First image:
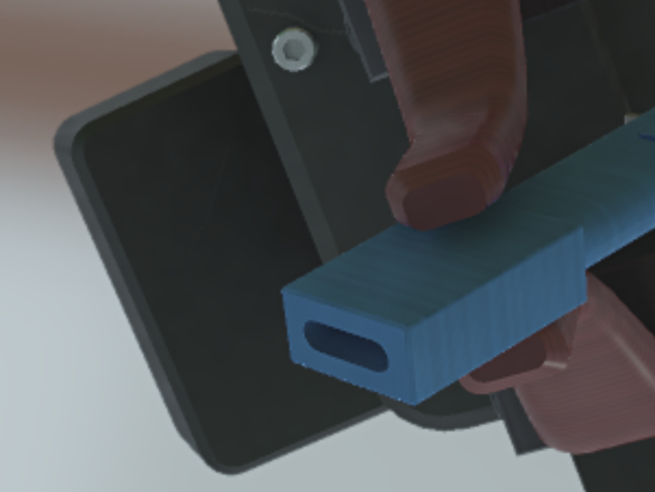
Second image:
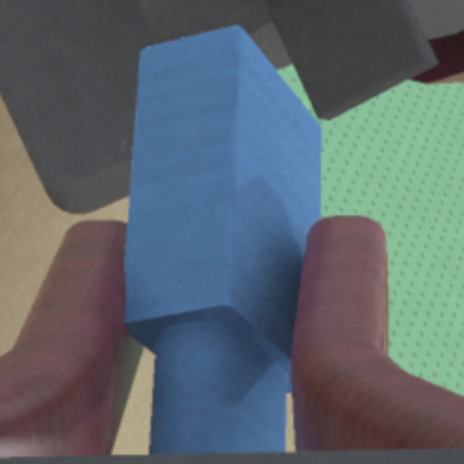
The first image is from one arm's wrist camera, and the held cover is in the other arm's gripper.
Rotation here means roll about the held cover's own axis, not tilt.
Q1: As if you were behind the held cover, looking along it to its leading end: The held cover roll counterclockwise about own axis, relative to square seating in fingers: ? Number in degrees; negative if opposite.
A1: +20.1
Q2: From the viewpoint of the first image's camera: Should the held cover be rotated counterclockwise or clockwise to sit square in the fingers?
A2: Counterclockwise
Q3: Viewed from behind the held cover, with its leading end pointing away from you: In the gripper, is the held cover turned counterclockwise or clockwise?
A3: Counterclockwise
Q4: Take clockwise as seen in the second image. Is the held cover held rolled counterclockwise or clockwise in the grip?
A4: Counterclockwise
